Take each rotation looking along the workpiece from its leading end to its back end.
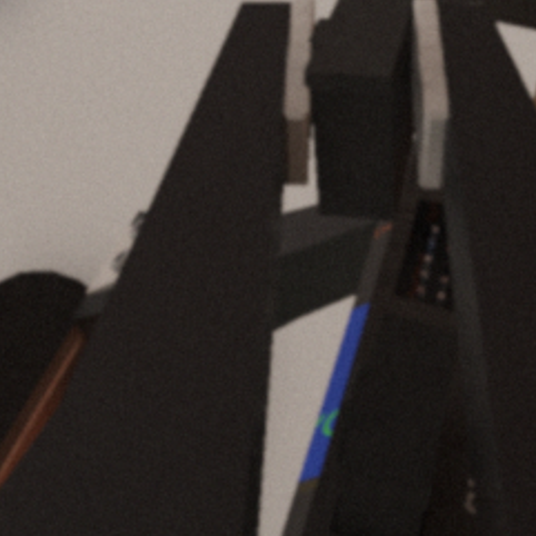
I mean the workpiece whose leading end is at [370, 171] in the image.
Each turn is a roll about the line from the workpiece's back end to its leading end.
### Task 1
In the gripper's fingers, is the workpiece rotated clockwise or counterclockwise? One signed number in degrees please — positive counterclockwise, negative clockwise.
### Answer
11
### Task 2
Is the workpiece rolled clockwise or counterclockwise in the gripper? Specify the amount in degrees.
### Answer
Counterclockwise, 11°
